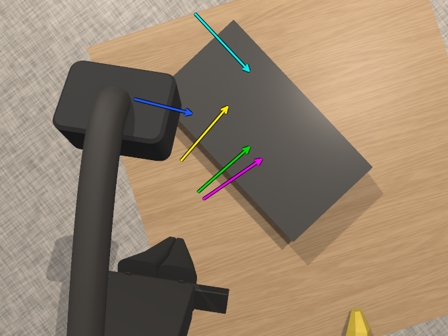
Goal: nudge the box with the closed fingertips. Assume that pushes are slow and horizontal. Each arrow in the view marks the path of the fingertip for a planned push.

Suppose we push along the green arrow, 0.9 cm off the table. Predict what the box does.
It slides along with almost no turn.
